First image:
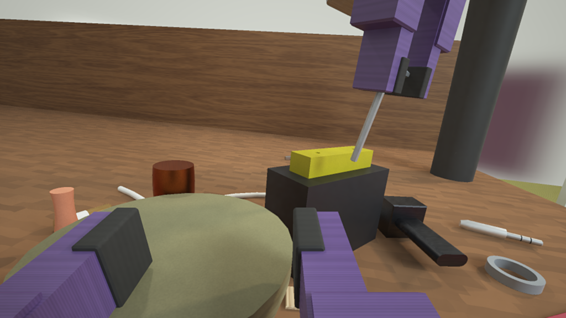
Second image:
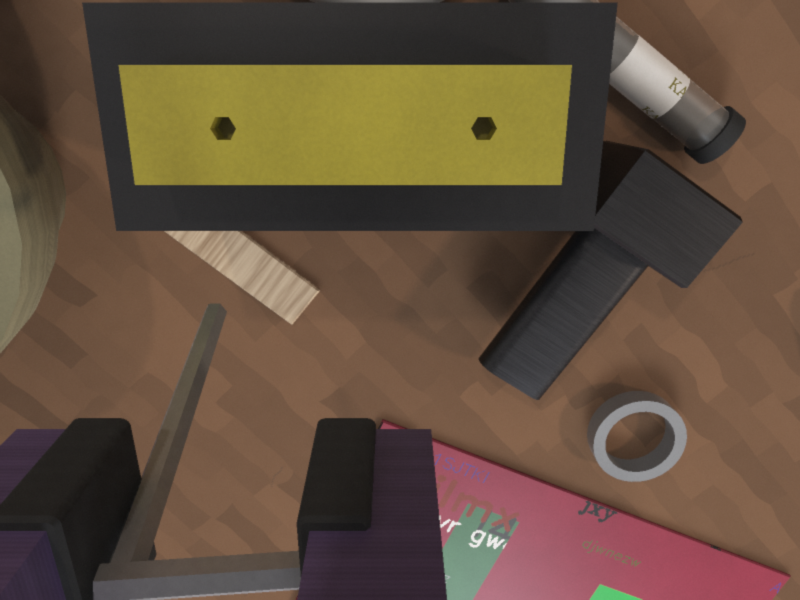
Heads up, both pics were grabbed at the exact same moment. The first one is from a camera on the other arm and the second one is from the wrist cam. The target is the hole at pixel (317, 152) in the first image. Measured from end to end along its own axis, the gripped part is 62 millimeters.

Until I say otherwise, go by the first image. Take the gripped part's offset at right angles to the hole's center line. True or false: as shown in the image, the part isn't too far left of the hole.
True
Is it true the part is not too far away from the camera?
Yes
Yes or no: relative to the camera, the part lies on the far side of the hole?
No
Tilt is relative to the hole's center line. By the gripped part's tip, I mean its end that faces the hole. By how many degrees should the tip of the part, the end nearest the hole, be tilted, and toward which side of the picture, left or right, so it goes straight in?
11° to the right
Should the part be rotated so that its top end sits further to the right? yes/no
no
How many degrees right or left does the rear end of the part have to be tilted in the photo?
11° left.
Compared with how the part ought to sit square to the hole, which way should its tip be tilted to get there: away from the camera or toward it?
Toward it
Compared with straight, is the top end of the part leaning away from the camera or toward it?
Toward
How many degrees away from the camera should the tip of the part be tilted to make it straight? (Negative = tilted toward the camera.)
-3°
